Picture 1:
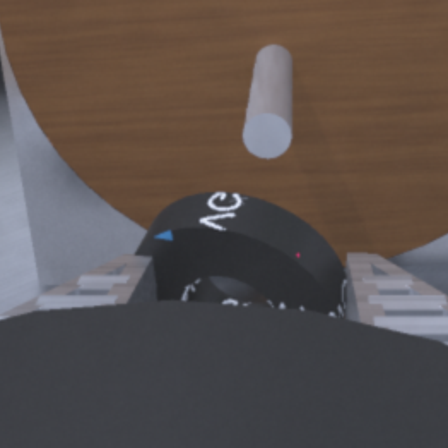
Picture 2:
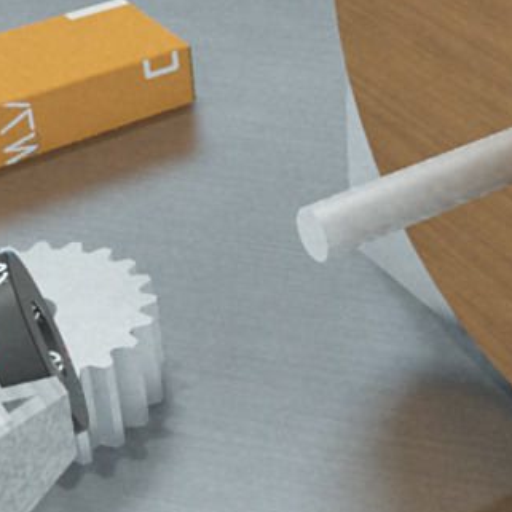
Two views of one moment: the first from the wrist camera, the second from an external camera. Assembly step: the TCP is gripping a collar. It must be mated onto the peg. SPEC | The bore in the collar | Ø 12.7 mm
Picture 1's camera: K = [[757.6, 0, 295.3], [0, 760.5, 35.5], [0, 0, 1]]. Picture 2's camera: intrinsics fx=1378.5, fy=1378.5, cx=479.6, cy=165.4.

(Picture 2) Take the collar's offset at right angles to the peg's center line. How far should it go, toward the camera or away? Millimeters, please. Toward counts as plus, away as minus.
+2.0 mm
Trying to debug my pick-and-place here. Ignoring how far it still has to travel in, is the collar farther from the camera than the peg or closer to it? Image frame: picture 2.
Farther
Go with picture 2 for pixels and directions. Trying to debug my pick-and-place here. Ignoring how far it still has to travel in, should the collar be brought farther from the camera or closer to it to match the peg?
Closer
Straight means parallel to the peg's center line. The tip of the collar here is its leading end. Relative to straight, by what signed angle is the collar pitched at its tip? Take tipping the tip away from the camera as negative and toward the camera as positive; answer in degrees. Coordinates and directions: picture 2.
+21°
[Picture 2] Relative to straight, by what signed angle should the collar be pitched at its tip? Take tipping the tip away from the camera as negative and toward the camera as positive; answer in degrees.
-21°
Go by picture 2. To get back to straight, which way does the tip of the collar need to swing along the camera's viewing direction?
Away from the camera
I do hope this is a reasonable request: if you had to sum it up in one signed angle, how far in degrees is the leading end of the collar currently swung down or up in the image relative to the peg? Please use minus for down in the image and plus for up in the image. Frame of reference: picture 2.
+2°
